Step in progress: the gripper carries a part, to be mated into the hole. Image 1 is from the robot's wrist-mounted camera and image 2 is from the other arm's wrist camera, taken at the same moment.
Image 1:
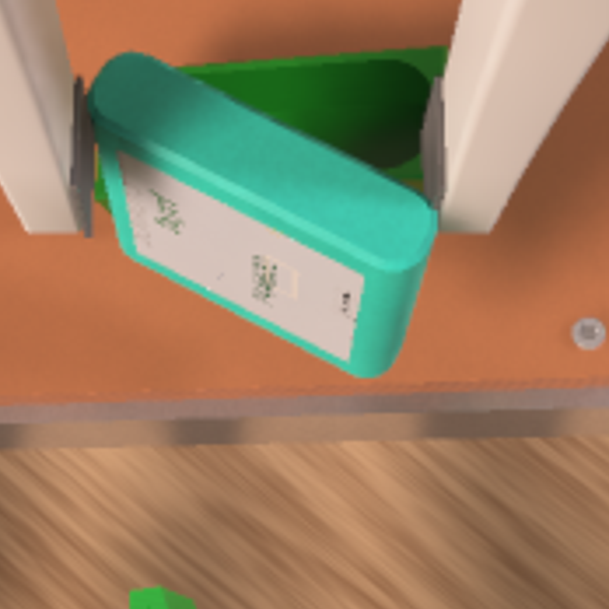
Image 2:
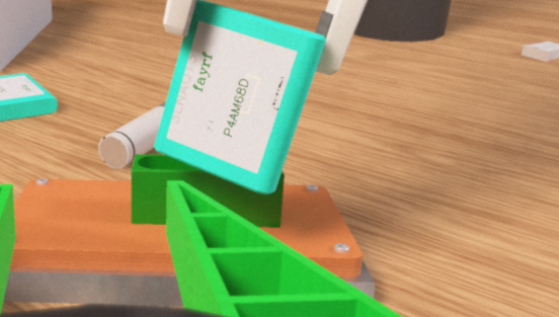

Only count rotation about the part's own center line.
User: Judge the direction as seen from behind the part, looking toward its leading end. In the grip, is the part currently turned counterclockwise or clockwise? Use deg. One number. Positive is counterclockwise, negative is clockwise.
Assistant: -28

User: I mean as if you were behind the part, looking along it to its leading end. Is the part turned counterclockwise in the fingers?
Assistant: no

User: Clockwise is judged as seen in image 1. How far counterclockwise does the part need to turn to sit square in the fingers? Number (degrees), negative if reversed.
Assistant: +28

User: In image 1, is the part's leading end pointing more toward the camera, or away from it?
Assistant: away

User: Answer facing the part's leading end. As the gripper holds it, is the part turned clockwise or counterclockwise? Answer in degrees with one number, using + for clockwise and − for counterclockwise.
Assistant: -28
